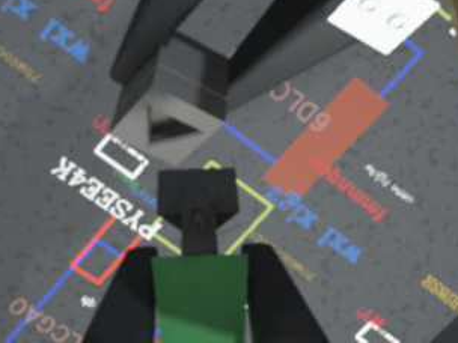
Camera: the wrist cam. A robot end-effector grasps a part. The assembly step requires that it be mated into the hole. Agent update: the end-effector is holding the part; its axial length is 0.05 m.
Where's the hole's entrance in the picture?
[165, 128]
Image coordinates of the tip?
[196, 179]
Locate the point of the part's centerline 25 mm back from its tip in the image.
[202, 317]
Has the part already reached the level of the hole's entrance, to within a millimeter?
no
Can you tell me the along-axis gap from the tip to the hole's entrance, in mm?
23.7 mm
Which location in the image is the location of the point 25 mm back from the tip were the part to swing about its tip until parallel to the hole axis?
[182, 311]
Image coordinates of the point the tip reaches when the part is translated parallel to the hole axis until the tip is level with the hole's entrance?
[206, 92]
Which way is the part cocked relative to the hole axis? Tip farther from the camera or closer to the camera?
closer
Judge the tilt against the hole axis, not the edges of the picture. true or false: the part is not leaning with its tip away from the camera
true
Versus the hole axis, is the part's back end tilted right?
yes
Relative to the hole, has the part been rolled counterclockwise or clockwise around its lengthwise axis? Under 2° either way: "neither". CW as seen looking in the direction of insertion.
counterclockwise
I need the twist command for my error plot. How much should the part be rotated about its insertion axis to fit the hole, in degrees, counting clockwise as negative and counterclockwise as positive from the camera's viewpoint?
-33°
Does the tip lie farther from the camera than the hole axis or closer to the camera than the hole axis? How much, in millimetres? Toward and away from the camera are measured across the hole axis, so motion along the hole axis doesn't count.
closer, 16.3 mm
